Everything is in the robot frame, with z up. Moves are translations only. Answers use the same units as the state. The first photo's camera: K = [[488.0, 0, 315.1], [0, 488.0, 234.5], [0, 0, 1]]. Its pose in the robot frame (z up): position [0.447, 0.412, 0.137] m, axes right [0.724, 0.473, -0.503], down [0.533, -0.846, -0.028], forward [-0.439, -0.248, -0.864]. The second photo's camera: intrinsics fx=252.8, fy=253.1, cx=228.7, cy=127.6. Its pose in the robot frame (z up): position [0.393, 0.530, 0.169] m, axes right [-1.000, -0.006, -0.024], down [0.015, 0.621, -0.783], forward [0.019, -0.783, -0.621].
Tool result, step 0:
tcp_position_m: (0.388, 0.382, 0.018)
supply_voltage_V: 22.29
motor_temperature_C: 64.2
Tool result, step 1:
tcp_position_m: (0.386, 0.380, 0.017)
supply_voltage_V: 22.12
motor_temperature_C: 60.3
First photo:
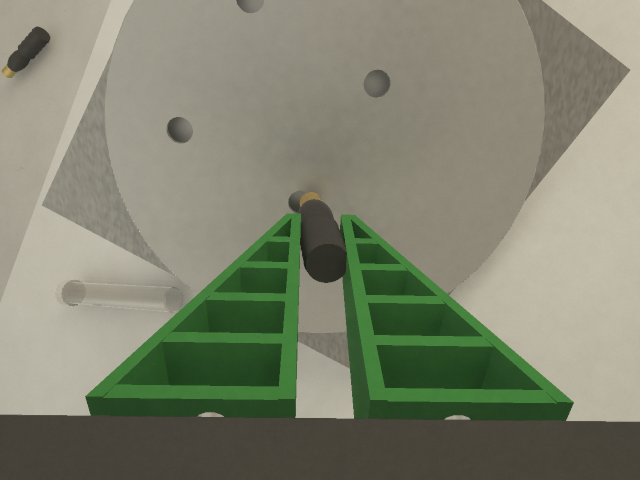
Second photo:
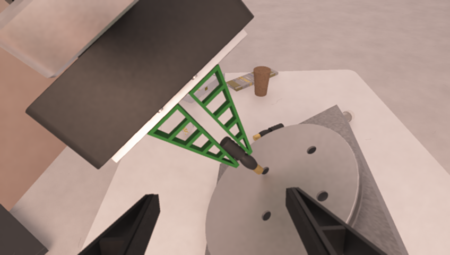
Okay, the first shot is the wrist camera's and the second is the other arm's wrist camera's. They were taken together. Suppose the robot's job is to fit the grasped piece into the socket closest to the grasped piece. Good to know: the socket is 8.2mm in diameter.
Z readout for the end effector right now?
0.017 m
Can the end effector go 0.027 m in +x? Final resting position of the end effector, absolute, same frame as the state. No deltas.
(0.413, 0.380, 0.017)
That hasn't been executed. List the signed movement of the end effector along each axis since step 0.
(-0.002, -0.002, -0.001)
